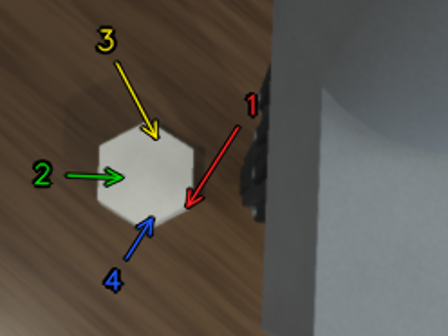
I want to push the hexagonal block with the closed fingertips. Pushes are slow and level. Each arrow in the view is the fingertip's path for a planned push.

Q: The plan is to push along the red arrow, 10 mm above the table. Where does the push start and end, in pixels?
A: From (238, 127) to (188, 205)

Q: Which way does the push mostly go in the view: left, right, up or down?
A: down

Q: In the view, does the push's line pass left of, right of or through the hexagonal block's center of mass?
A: Right of it

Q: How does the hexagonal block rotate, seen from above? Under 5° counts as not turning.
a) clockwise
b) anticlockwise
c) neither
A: a
